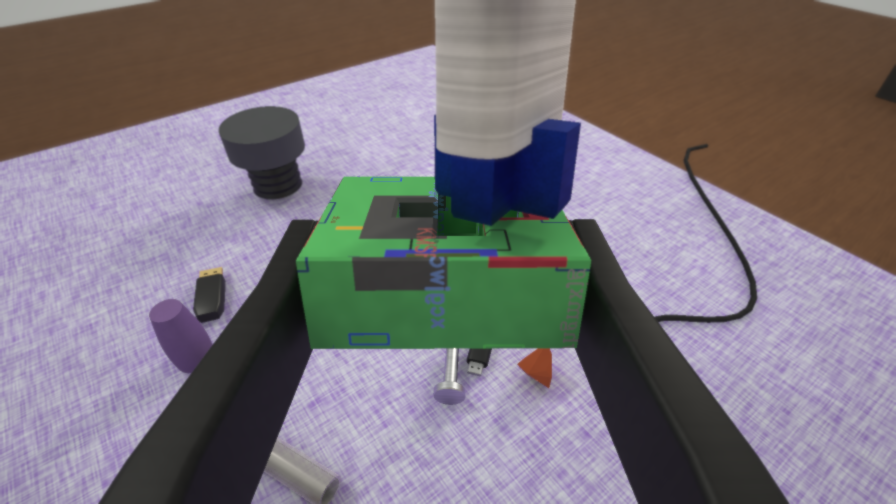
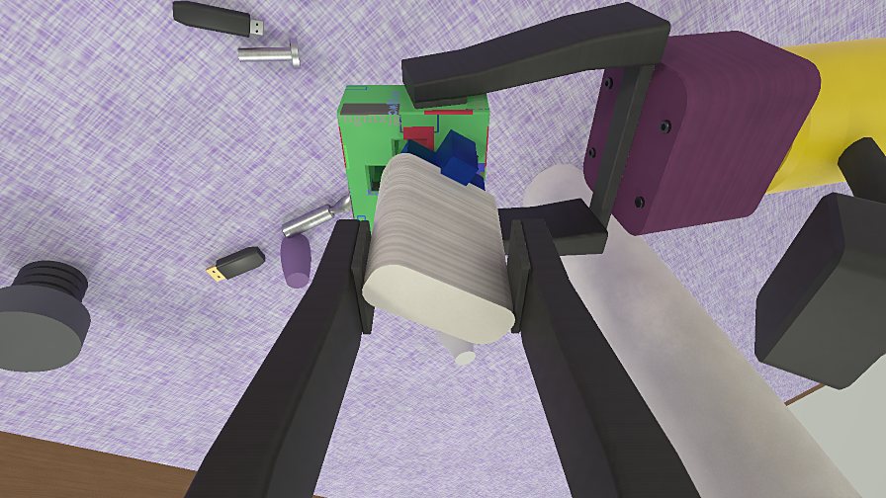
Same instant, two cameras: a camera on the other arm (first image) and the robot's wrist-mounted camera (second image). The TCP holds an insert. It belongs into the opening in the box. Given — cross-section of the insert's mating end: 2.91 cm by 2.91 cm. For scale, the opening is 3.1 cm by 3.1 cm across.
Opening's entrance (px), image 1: [459, 206]
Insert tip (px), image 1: [500, 199]
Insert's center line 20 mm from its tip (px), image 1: [506, 108]
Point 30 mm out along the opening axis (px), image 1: [461, 80]
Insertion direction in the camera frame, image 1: [0.00, 0.88, 0.47]
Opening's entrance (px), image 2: [412, 180]
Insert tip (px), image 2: [440, 167]
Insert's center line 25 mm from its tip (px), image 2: [440, 211]
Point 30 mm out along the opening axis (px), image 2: [408, 232]
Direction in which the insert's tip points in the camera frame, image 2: [-0.01, -0.66, 0.75]
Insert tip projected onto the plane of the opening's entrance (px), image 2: [440, 158]
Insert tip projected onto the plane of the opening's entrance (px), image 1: [499, 223]

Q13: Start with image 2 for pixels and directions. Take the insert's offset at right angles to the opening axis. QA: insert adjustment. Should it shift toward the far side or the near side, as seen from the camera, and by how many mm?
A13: Far side, 9.4 mm

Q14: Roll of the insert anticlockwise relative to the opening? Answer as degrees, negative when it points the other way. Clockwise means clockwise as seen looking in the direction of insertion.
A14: -31

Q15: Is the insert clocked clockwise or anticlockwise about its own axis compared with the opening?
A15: Clockwise

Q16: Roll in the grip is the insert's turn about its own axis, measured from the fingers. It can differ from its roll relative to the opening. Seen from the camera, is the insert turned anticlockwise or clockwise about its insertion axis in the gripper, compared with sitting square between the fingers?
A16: Clockwise

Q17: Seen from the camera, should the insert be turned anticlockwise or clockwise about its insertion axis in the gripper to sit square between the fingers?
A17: Anticlockwise

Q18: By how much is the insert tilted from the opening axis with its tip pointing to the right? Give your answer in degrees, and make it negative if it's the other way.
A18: 0

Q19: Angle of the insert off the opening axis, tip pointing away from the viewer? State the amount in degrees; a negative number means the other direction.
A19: 0

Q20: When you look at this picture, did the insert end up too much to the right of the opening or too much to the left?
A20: right

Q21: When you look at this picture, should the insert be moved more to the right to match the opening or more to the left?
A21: left
